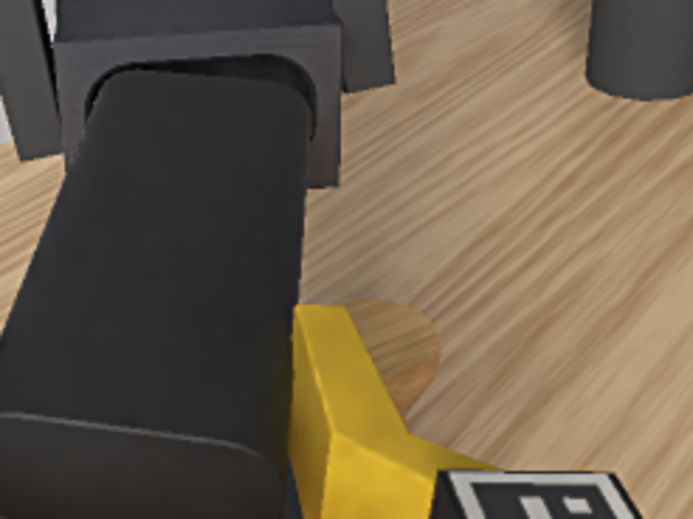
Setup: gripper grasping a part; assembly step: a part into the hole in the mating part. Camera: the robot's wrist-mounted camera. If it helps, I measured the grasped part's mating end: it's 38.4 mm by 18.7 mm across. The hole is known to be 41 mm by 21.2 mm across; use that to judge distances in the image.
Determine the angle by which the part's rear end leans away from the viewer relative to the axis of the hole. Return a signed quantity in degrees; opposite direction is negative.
+7

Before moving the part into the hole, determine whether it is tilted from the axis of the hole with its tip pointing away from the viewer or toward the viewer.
Toward

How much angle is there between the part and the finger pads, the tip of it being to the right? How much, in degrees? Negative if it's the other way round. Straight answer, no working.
+10

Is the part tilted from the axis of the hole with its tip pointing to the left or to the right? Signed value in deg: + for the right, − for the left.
+12

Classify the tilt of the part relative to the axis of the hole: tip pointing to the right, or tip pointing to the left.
Right

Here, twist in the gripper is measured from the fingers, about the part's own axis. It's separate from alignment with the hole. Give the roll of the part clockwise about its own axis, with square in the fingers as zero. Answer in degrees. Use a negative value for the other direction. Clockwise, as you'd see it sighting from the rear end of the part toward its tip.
-1

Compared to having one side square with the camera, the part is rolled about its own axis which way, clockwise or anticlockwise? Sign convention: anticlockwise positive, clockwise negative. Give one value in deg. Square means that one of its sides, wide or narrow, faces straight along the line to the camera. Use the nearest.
+9

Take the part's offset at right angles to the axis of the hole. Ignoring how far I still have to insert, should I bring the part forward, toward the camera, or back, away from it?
I should bring it back.

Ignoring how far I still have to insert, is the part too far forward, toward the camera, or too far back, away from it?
It's too far forward.

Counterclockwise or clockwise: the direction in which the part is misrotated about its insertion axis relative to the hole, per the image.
clockwise

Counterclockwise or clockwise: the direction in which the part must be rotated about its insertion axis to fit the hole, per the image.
counterclockwise

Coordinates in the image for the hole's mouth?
[200, 118]

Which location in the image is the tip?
[202, 121]

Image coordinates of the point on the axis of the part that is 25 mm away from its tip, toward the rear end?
[184, 197]

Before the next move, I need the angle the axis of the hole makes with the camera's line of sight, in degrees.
21

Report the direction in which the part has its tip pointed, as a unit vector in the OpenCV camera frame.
[0.17, -0.56, 0.81]

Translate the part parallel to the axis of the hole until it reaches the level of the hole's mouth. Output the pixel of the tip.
[201, 112]

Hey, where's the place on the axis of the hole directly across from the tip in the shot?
[202, 126]

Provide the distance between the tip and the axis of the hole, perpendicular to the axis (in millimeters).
1.0
